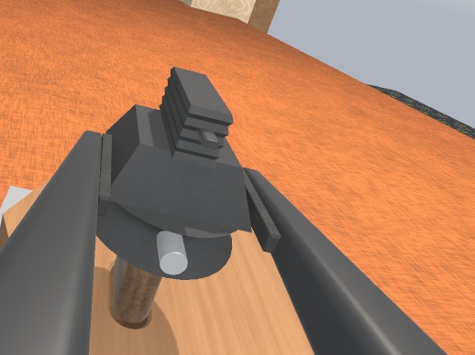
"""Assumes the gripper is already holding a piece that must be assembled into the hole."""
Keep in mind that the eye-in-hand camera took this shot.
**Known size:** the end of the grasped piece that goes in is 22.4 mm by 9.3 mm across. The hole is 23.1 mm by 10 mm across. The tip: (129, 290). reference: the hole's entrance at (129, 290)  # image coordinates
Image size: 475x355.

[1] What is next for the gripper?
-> It's lined up and straight, so slide it straight in.
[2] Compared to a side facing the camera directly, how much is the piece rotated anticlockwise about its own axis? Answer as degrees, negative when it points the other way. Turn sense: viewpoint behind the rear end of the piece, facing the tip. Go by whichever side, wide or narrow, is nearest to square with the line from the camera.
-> +15
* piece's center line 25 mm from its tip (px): (155, 213)
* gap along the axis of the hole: 0.1 mm
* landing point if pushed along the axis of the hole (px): (129, 290)
